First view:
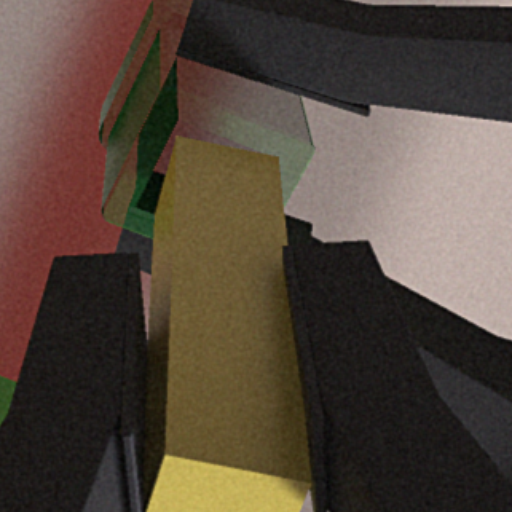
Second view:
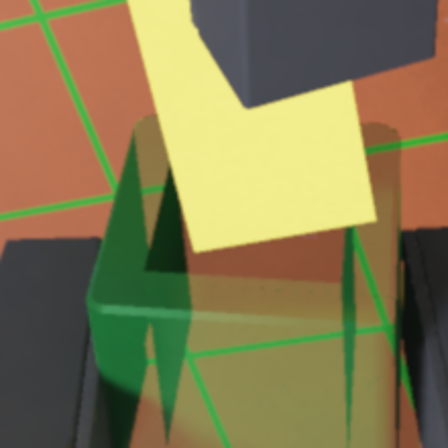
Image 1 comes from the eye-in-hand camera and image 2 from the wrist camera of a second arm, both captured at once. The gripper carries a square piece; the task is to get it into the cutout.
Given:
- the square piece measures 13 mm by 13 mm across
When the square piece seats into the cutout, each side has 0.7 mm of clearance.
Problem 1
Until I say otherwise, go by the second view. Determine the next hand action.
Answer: Tilt the square piece's back end 7° to the right, pivoting on its leading end. Roll it 11° clockwise, as seen from its back end. Move the square piece 2.0 mm to the left and 0.5 mm away from the viewer. Then guide it straight in.
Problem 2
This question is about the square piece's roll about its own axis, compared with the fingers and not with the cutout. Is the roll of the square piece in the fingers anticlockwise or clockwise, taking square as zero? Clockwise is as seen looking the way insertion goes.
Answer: clockwise
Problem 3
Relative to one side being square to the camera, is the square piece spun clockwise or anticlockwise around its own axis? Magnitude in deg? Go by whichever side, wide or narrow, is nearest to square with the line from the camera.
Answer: clockwise, 3°
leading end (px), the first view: (215, 186)
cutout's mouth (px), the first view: (206, 183)
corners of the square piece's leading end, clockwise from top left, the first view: (176, 135), (278, 156), (252, 235), (154, 215)
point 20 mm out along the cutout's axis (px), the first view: (212, 277)
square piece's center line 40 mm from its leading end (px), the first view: (219, 450)
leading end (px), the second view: (275, 174)
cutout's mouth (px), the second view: (251, 208)
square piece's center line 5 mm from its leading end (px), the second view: (264, 123)
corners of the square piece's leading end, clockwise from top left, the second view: (186, 134), (348, 105), (375, 220), (194, 251)
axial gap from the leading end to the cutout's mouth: 3.6 mm
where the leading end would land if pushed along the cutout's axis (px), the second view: (277, 211)
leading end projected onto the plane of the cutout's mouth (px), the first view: (214, 171)
